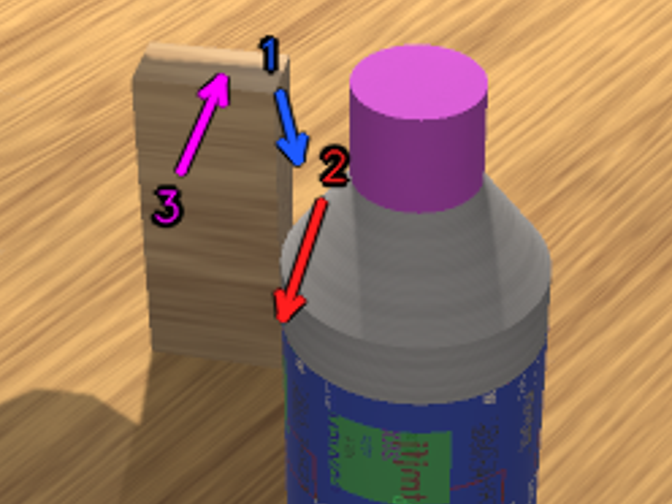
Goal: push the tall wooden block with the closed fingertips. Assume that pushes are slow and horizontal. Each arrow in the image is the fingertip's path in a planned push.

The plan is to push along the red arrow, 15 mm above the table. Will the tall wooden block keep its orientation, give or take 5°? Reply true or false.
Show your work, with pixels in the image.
The push goes from (321, 201) to (283, 317).
In the image, it goes mostly down.
The center of mass is at (217, 209). Projected to the push's height, it's at (221, 299).
The push's line passes right of the center of mass.
Pushing down, right of the center of mass, turns it clockwise.
Answer: false
